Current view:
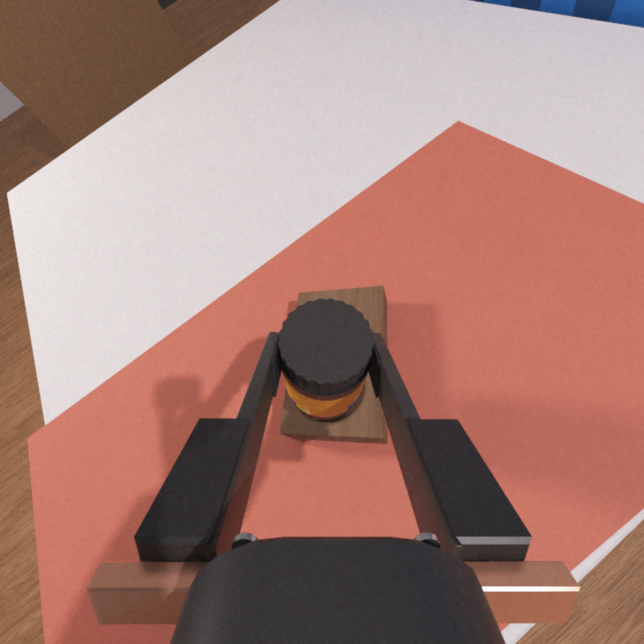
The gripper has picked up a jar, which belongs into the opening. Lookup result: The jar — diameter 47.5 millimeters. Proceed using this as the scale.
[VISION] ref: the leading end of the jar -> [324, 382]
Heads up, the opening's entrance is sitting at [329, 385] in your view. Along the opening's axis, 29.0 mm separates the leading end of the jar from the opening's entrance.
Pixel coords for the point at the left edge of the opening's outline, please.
[295, 388]
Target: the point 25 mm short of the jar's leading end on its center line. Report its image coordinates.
[324, 368]
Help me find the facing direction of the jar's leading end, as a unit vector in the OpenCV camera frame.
[-0.01, 0.49, 0.87]
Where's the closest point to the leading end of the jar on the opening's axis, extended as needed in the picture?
[317, 373]
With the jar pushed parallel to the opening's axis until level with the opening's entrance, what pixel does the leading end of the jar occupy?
[335, 394]
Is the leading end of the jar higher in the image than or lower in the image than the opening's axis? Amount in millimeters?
6.9 mm lower
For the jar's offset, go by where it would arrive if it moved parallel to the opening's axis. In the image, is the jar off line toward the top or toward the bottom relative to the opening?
Toward the bottom
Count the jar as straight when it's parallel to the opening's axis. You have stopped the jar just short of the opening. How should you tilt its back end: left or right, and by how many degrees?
Left, 17°
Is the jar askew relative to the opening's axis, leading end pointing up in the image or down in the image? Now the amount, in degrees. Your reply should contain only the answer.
1° down
